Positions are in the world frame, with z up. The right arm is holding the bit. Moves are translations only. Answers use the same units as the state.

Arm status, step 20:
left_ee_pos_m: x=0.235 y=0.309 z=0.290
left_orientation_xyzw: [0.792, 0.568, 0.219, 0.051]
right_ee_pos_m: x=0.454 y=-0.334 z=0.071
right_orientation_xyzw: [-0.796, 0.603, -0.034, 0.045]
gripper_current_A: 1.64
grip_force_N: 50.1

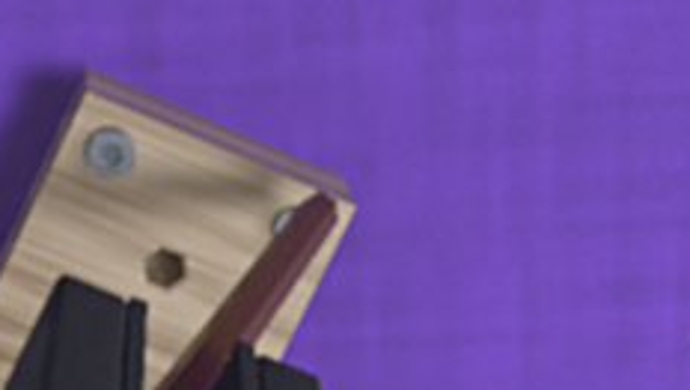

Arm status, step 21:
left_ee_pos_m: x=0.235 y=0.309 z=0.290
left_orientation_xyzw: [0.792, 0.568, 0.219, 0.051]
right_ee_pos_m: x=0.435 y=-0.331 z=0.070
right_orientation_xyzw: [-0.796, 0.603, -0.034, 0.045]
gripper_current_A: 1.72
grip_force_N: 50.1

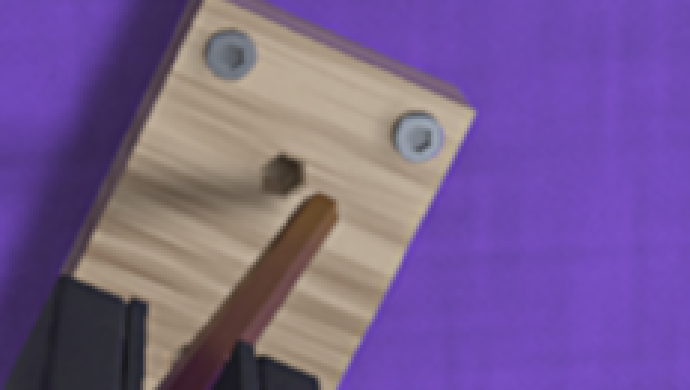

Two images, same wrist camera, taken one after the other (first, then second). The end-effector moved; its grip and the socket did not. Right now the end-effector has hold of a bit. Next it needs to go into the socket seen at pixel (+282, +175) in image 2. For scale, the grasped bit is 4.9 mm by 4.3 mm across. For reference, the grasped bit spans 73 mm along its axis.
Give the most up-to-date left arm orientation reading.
[0.792, 0.568, 0.219, 0.051]
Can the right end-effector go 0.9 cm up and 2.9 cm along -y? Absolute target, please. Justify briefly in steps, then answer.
Now at x=0.435 y=-0.331 z=0.070
Move by x=0.000 y=-0.029 z=0.009
x: 0.435 + 0.000 = 0.435
y: -0.331 - 0.029 = -0.360
z: 0.070 + 0.009 = 0.079
=> x=0.435 y=-0.360 z=0.079
